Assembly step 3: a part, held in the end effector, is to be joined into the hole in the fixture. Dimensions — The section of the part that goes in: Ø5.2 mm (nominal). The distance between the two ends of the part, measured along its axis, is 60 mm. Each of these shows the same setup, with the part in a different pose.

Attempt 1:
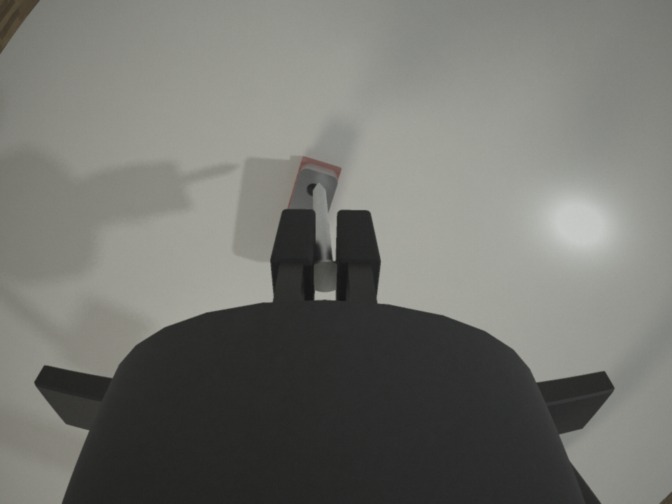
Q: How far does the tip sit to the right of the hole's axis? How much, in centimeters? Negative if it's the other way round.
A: 0.28

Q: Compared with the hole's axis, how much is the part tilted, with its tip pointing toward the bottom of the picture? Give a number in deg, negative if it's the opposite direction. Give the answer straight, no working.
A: -17

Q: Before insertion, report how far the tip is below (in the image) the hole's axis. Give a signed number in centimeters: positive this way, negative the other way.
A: -0.47
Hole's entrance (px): [313, 189]

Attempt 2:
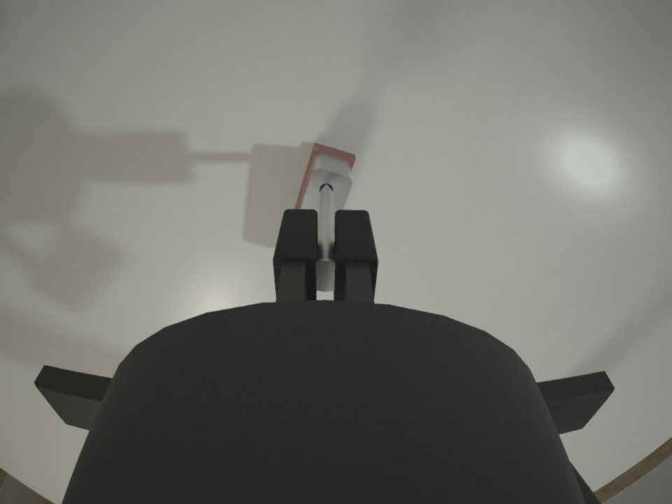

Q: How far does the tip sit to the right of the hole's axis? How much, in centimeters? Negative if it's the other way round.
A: 0.01

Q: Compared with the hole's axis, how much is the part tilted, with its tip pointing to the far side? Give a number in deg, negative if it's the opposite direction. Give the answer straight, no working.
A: -2

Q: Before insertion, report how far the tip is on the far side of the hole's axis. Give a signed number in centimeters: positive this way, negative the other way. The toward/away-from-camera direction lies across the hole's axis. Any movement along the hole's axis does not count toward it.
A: -0.27
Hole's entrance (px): [326, 189]

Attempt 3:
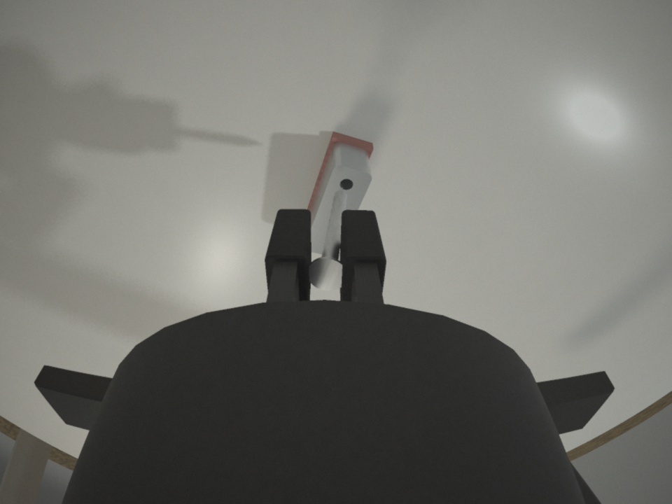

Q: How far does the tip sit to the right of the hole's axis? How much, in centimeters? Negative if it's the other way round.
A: -0.21

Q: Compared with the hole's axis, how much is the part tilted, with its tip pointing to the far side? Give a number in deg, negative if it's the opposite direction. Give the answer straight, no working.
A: 10

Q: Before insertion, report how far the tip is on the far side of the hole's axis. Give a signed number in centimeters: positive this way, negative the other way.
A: -0.32
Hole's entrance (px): [346, 184]

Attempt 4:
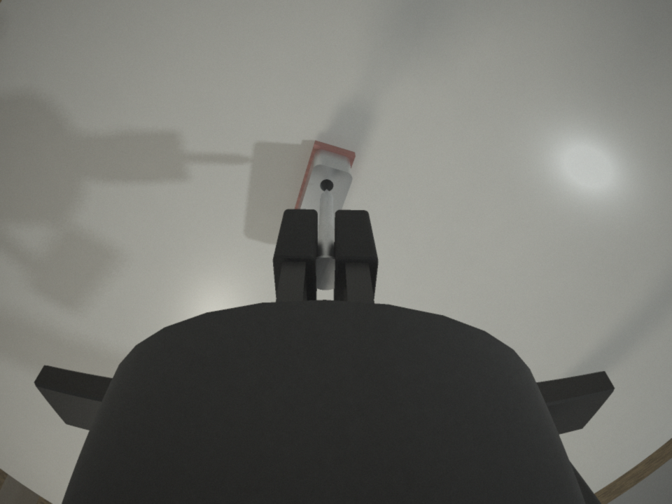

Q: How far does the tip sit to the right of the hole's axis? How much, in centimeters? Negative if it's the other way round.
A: 0.00

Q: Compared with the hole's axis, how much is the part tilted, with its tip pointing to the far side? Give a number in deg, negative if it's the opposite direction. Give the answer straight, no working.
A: 0

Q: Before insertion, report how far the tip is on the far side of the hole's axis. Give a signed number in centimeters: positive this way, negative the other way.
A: 0.00
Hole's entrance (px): [326, 185]
